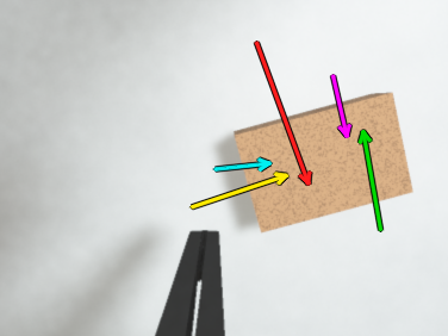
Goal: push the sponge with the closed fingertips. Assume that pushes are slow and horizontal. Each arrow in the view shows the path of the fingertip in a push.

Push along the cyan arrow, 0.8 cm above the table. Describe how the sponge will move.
It slides along with almost no turn.
